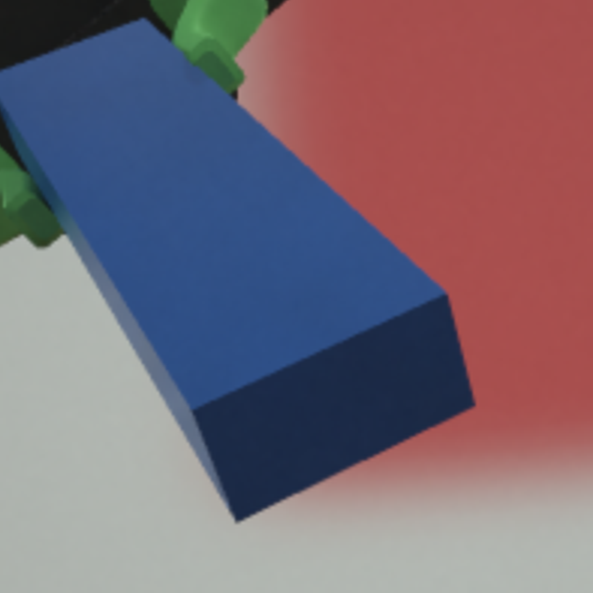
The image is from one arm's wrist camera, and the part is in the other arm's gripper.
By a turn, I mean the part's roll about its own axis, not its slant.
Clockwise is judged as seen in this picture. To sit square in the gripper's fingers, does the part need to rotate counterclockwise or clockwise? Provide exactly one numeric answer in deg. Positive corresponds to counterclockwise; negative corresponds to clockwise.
20
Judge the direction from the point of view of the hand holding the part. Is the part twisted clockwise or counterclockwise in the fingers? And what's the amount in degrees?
counterclockwise, 20 degrees
